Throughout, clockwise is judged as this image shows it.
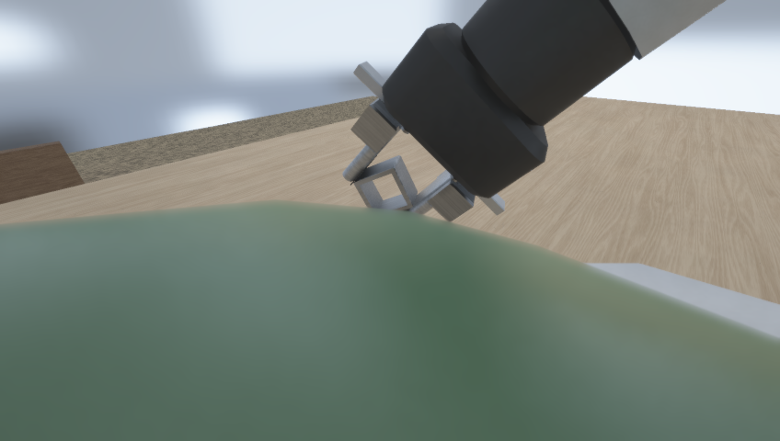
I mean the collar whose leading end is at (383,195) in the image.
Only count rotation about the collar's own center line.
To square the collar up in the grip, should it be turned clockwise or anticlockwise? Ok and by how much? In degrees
22.8 degrees anticlockwise

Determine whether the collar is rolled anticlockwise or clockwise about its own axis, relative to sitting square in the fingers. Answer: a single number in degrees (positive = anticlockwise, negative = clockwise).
-22.8
